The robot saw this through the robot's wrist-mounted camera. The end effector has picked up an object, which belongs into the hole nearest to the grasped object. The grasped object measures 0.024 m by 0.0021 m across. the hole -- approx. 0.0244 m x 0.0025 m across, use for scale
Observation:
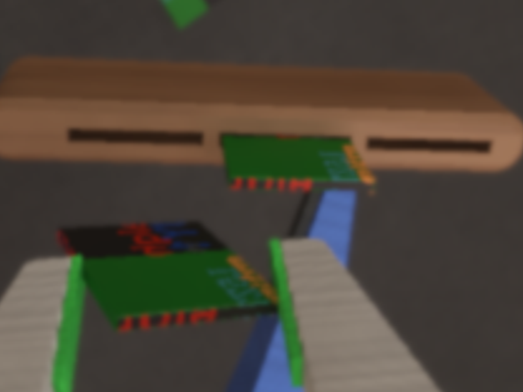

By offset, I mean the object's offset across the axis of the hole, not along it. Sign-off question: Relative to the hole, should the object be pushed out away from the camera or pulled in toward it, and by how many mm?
In toward the camera, 9.1 mm

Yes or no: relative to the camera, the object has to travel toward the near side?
Yes

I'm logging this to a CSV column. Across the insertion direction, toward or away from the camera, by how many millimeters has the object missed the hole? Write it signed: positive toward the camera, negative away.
-9.1

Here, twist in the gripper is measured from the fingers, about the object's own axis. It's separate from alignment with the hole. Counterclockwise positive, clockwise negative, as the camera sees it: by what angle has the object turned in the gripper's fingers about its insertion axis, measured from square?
-11°

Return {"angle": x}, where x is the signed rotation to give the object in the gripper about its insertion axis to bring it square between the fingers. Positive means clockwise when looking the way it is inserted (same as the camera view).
{"angle": -11}

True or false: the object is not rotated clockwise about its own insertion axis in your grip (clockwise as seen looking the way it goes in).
False

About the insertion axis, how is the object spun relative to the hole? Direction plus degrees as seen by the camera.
CW 5°

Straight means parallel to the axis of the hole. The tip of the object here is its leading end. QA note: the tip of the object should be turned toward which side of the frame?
Right

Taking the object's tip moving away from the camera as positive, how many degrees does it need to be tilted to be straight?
-8°
